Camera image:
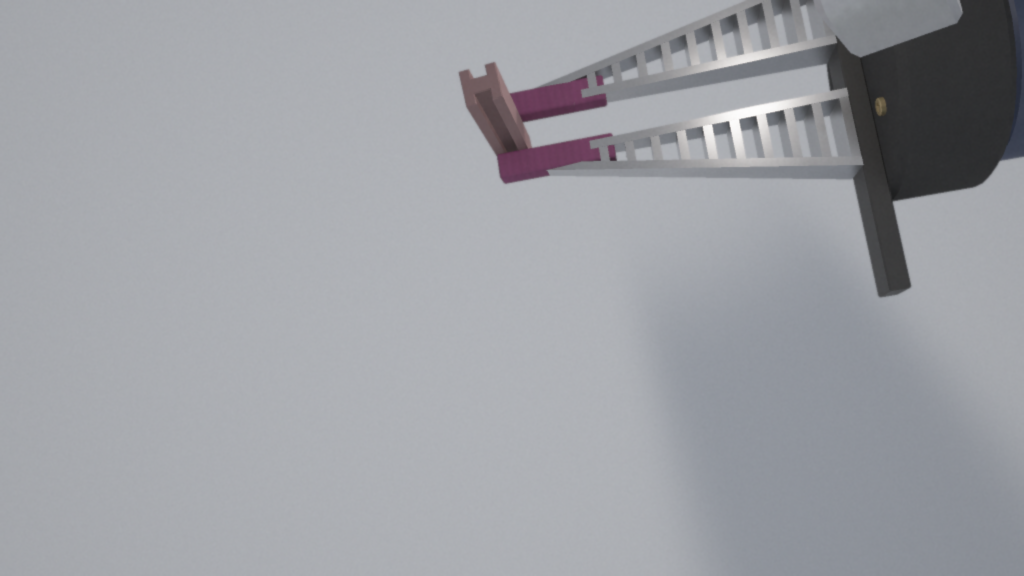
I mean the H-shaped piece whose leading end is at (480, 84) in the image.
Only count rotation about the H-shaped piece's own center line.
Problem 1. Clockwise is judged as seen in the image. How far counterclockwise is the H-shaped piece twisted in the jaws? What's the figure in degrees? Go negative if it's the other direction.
4
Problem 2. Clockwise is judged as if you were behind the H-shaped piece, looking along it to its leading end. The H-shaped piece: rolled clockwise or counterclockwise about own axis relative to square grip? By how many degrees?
Clockwise, 4 degrees
